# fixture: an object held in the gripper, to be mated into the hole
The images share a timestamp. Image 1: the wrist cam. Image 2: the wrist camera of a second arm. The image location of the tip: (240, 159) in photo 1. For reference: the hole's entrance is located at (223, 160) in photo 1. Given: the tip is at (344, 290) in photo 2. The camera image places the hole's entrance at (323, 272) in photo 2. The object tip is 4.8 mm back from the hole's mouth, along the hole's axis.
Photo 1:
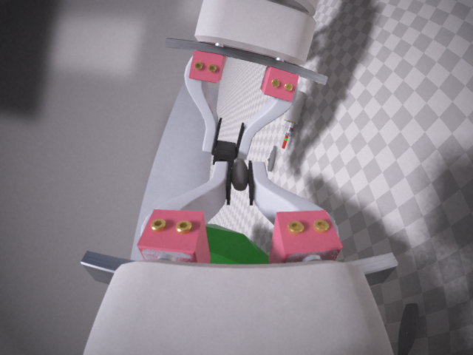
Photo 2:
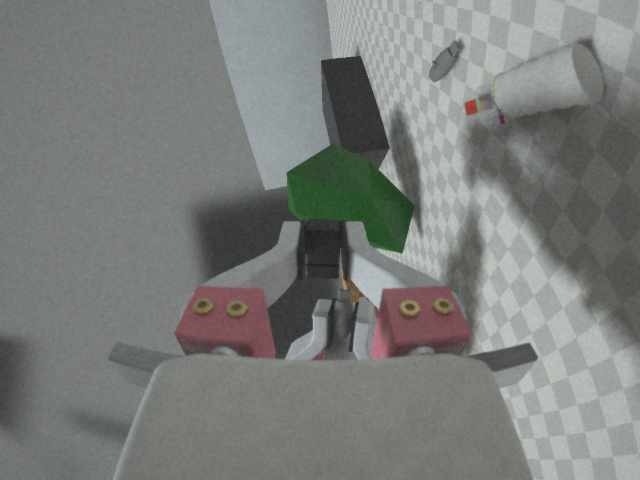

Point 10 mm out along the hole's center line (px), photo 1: (222, 168)
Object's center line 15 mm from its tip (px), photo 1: (240, 171)
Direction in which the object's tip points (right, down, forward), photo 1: [0.01, -0.49, 0.87]
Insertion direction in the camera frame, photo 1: [0.01, -0.49, 0.87]
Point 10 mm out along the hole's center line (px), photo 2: (323, 290)
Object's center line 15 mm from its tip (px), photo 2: (343, 314)
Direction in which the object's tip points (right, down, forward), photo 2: [0.00, -0.88, -0.47]
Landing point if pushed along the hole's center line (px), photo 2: (345, 281)
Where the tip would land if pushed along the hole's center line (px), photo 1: (240, 155)
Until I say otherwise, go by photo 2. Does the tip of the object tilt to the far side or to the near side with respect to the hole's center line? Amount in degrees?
0°
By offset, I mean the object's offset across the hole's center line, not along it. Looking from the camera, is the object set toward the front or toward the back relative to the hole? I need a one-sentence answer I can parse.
It is set toward the front.
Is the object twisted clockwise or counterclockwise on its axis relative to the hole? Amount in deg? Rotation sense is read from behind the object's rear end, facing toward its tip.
Unclear from this view: somewhere between 18° clockwise and 12° counterclockwise. A closer look or another angle would help.
